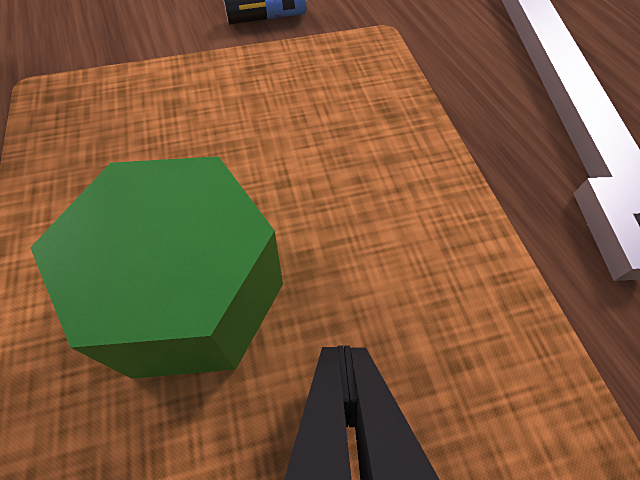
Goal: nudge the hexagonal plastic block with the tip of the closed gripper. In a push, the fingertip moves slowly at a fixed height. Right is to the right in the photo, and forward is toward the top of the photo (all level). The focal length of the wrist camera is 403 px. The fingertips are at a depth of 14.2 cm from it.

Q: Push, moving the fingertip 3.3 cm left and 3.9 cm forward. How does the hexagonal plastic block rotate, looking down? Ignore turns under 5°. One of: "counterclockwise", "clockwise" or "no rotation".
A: counterclockwise

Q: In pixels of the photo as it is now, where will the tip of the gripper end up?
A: (257, 256)

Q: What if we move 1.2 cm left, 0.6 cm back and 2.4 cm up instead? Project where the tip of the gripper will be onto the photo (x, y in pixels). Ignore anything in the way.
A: (307, 357)

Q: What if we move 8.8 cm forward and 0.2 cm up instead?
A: (338, 160)

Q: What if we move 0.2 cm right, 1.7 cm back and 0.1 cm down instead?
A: (351, 410)

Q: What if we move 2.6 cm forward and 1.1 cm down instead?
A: (339, 298)

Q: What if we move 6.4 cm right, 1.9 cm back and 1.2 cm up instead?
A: (558, 411)

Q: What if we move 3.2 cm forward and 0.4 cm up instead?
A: (341, 268)
